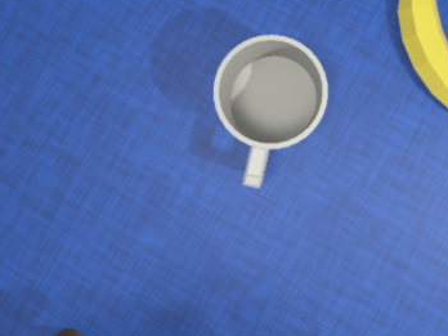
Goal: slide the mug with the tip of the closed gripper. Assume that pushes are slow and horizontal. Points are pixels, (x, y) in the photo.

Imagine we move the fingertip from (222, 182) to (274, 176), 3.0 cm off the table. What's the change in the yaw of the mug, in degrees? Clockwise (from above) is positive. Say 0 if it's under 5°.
-19
